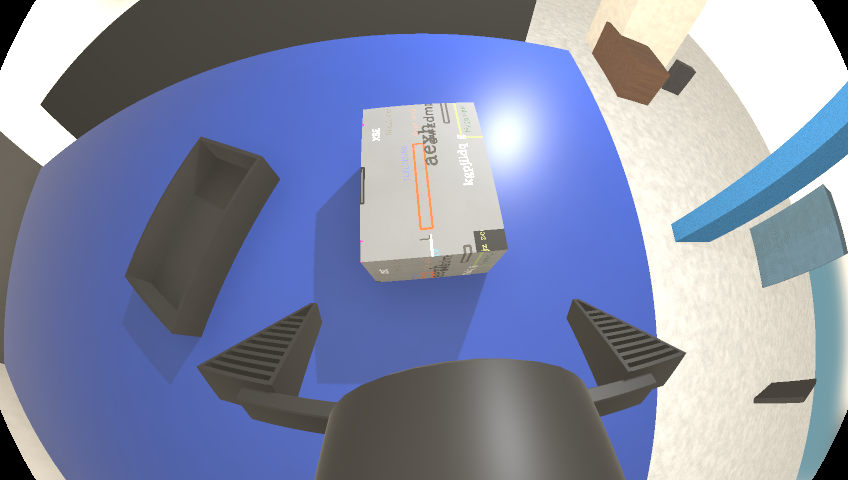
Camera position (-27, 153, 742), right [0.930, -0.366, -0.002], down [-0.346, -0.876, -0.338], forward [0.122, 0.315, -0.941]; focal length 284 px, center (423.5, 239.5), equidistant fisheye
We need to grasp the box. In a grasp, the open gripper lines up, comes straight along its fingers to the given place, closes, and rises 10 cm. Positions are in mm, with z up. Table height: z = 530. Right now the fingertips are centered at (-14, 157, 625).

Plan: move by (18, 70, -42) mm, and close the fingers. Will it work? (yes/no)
yes

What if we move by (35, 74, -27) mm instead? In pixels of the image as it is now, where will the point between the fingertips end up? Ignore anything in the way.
(449, 177)

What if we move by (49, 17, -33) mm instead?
(512, 257)
